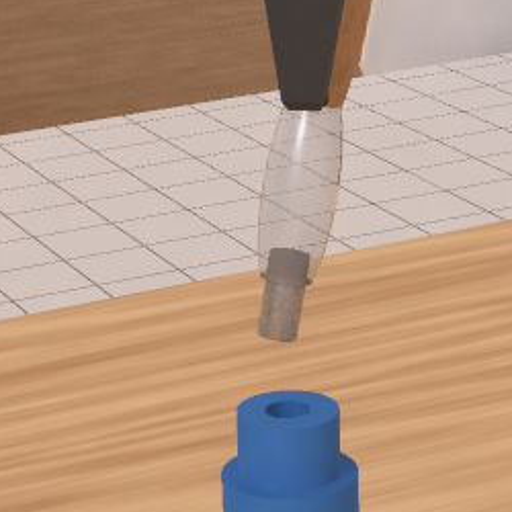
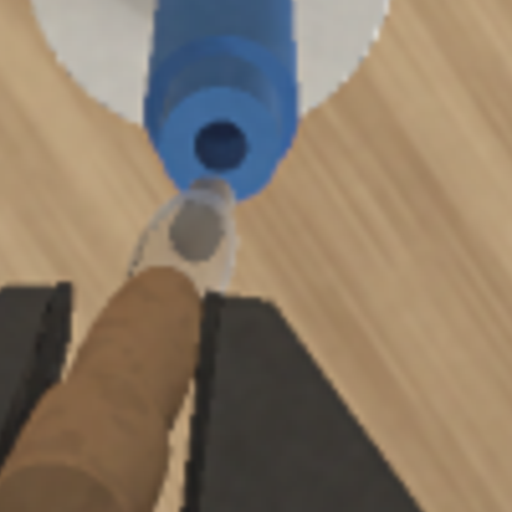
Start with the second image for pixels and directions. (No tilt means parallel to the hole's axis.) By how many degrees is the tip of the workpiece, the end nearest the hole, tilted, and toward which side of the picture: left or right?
7° to the right
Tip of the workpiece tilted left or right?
Right
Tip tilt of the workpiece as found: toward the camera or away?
As found, the tip is tilted 10° away from the camera.
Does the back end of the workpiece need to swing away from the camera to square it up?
Yes
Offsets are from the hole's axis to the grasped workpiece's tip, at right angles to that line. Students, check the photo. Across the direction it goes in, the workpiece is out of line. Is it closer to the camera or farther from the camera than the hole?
Farther
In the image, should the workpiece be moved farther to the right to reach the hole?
Yes
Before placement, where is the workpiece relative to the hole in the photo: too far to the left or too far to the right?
It's too far to the left.
